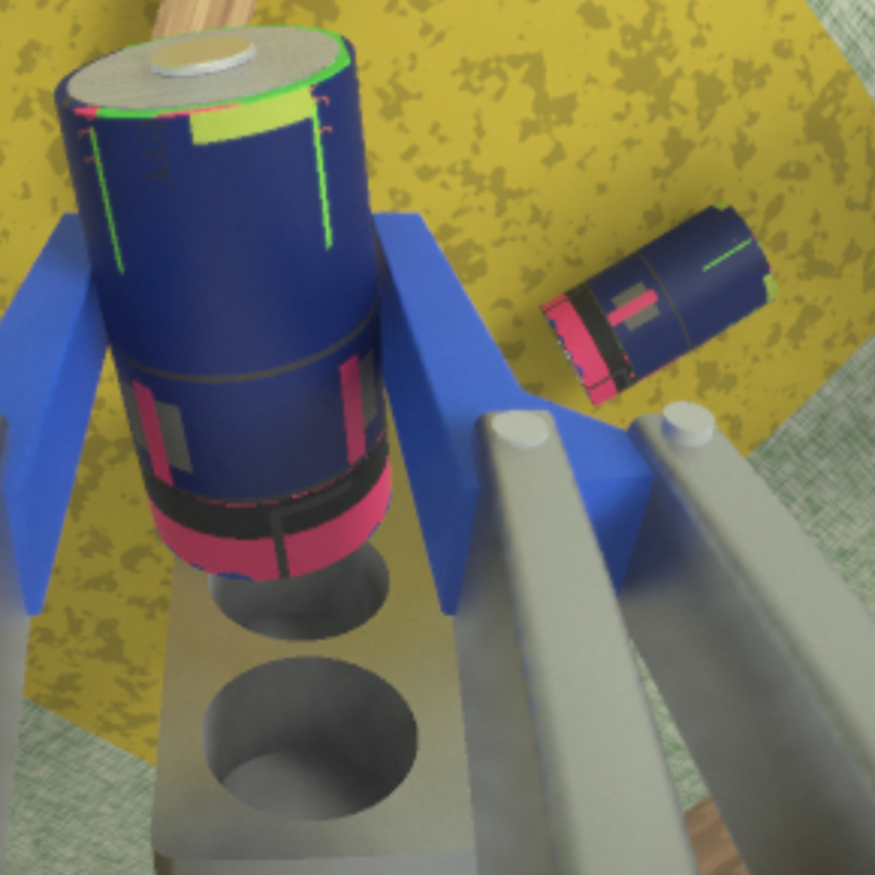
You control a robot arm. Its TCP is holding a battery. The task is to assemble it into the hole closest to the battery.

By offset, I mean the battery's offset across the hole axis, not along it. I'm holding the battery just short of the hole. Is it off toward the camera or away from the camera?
It's off away from the camera.
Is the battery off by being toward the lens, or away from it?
Away from the lens, 6.8 mm.
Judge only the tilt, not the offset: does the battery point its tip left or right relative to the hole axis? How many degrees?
8° right
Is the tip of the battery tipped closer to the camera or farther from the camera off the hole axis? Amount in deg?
4° farther
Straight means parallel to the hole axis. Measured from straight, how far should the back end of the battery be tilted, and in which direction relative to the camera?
4°, away from the camera
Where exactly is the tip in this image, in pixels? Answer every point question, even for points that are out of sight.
(271, 495)
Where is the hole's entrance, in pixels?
(310, 733)
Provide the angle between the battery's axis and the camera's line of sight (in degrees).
49
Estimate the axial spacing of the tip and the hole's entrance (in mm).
44.4
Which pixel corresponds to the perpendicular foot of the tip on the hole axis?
(324, 529)
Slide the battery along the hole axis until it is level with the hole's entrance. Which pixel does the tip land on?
(266, 700)
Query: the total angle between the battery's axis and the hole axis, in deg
8
